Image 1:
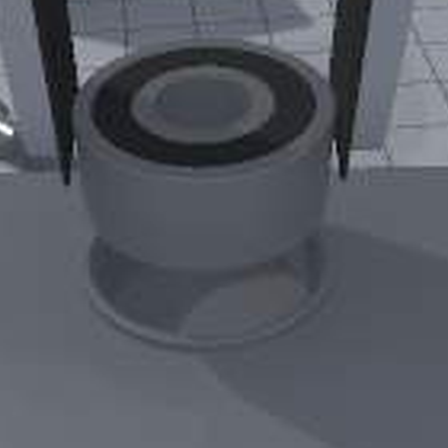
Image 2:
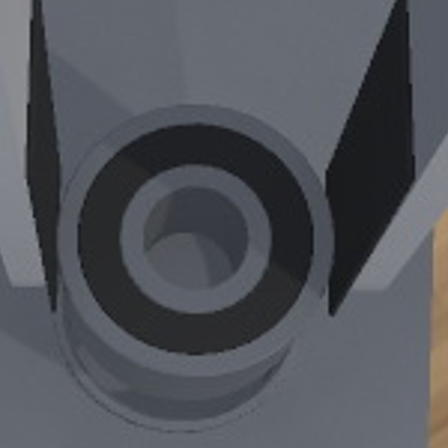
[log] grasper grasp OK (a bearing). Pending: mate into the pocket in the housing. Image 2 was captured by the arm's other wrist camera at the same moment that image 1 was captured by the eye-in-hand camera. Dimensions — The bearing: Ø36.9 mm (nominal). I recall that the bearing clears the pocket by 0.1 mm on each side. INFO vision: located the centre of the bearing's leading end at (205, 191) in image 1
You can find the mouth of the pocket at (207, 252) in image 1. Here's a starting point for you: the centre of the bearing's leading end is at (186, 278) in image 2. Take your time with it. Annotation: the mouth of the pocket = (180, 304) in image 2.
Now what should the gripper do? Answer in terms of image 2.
It's lined up and straight, so push it straight in.
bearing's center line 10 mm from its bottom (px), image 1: (204, 132)
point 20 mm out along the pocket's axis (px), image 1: (203, 143)
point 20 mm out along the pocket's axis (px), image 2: (192, 257)
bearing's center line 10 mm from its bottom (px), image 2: (192, 252)
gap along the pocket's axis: 12 mm
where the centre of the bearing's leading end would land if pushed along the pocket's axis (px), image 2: (179, 304)
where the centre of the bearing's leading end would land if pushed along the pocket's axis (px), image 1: (207, 252)
